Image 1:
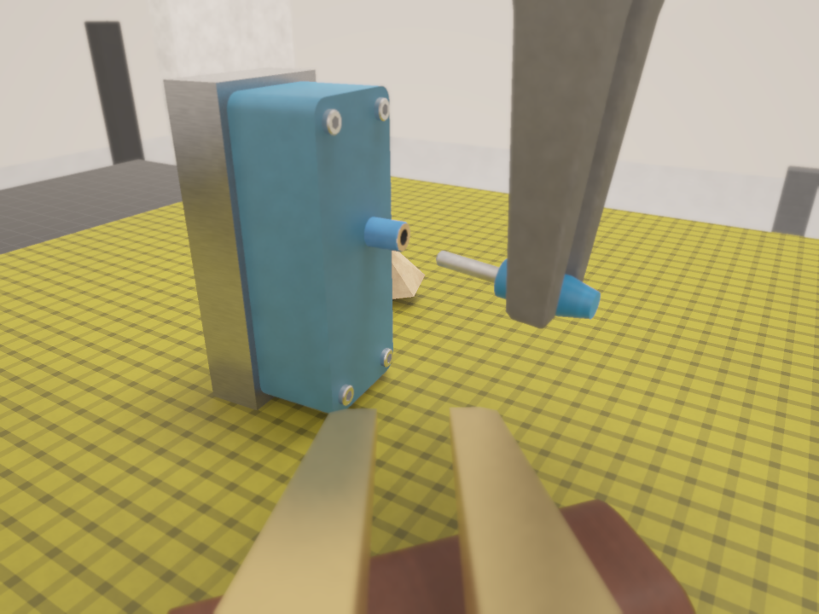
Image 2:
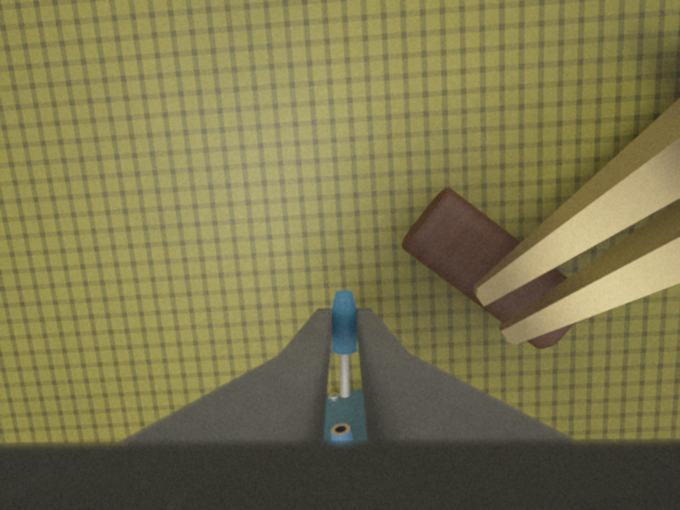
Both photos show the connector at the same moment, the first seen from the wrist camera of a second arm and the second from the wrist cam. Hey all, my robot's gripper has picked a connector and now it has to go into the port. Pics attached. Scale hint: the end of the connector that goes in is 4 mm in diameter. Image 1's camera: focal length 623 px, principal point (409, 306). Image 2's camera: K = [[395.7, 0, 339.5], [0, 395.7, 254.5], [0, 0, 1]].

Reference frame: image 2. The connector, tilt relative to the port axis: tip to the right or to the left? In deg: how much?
left, 8.0°
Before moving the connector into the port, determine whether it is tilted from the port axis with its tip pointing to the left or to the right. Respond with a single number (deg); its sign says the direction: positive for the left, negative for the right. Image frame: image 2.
8.0
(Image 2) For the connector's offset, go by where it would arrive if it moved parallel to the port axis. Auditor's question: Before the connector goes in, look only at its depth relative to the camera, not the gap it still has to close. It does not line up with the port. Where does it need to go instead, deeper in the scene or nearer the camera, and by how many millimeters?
Nearer the camera, 2.2 mm
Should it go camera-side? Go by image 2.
Yes.
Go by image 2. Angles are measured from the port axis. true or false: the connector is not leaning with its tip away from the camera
true
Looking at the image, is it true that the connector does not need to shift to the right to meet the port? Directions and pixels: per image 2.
Yes
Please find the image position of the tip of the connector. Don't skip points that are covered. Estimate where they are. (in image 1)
(438, 257)
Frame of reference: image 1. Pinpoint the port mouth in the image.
(403, 237)
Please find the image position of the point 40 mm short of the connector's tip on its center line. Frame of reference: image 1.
(594, 305)
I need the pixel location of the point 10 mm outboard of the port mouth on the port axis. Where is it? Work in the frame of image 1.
(438, 243)
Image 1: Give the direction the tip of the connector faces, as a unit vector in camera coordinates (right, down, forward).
[-0.82, -0.30, 0.49]
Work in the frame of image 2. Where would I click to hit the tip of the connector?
(344, 396)
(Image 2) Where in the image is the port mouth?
(340, 429)
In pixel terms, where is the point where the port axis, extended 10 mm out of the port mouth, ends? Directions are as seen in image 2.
(336, 404)
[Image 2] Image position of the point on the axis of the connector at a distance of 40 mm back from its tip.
(343, 292)
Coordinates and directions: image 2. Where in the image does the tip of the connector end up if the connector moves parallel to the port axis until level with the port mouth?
(349, 424)
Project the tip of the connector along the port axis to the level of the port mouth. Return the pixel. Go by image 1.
(397, 250)
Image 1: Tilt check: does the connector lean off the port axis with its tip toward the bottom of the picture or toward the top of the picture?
up
